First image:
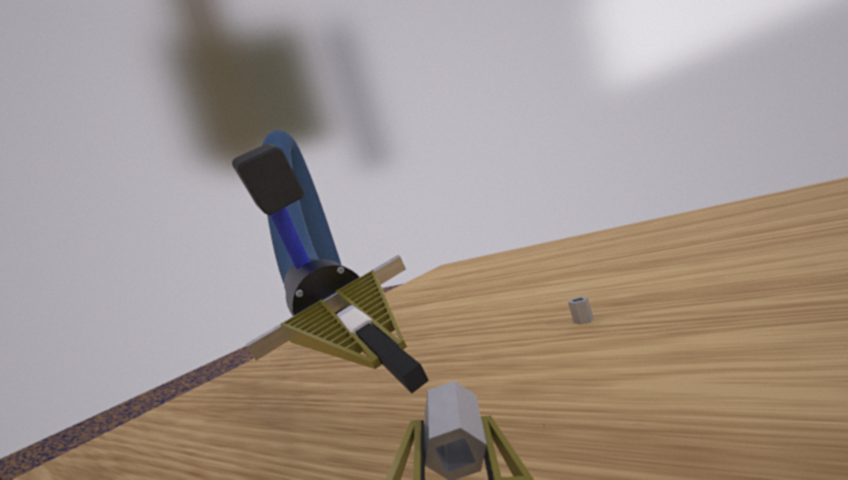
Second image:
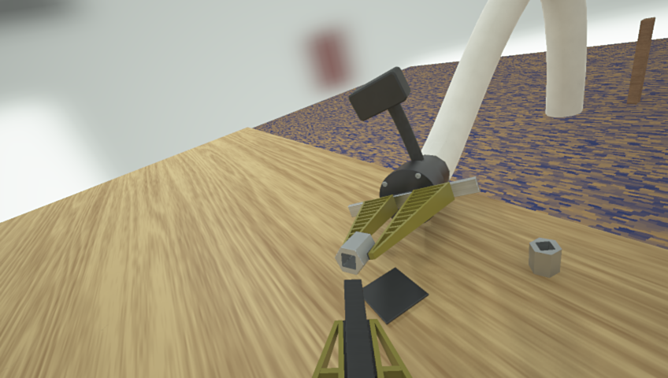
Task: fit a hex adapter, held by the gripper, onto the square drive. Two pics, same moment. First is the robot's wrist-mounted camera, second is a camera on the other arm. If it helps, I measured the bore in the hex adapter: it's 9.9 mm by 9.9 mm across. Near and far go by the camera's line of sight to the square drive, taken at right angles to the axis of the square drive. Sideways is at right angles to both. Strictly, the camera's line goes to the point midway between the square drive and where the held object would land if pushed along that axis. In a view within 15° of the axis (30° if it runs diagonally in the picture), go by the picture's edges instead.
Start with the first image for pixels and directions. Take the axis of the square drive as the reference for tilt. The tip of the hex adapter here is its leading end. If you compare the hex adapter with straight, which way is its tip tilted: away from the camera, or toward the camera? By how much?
Away from the camera, 11 degrees
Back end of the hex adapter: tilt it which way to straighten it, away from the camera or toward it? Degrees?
Away from the camera, 11°
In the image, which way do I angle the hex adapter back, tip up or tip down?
Tip down
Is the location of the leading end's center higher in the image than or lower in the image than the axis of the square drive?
Higher
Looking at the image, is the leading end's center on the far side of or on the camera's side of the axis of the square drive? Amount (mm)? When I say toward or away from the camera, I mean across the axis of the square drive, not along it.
0.1 mm to the far side
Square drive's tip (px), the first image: [416, 378]
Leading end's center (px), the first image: [450, 404]
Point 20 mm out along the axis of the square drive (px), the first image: [439, 399]
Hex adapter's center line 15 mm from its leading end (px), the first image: [453, 435]
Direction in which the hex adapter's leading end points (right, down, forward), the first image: [-0.01, -0.27, 0.96]
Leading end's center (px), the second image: [348, 261]
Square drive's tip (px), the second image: [352, 286]
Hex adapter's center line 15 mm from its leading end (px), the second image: [358, 249]
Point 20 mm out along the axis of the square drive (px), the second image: [351, 266]
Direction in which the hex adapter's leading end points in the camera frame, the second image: [-0.49, 0.30, -0.82]
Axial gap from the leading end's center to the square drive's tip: 25.9 mm
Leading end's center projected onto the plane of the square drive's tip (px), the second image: [350, 286]
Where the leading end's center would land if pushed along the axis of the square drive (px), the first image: [418, 376]
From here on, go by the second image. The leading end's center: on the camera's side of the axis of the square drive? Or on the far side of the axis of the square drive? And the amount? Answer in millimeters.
0.3 mm to the camera's side
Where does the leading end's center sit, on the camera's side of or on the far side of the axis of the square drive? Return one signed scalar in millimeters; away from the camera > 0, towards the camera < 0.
-0.3
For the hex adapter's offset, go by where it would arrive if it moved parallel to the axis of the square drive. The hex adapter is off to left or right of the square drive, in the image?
Left
